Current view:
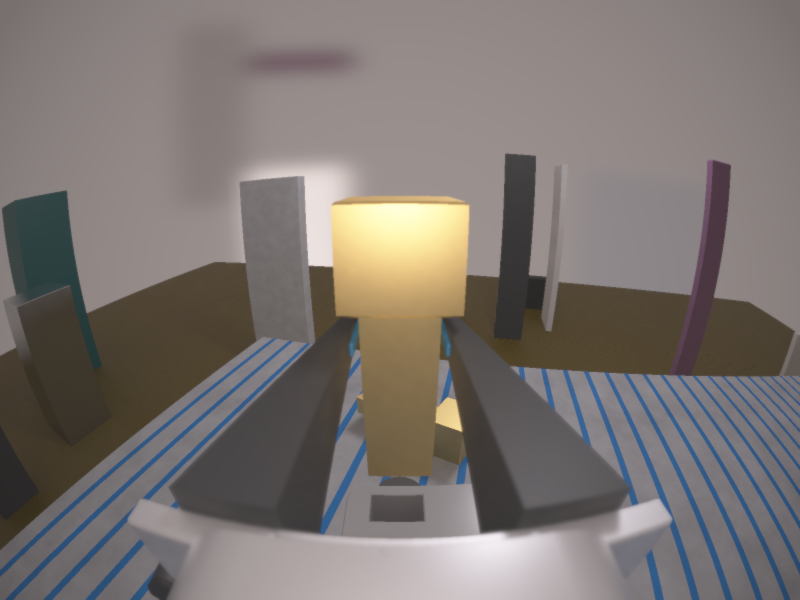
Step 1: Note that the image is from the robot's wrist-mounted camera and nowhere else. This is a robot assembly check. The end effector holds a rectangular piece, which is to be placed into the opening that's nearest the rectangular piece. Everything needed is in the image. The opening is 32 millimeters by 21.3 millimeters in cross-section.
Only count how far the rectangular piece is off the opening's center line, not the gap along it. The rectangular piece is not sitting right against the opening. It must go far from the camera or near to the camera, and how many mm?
Far from the camera, by 3.0 mm.

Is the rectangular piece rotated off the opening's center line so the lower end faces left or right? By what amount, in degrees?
0°
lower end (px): (400, 462)
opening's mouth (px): (396, 507)
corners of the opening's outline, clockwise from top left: (371, 494), (422, 494), (424, 520), (369, 520)
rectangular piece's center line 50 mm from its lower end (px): (400, 382)
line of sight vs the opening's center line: 38°
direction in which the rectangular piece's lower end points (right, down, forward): [0.00, 0.95, 0.32]
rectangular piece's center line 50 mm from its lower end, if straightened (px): (400, 382)
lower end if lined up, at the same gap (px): (396, 458)
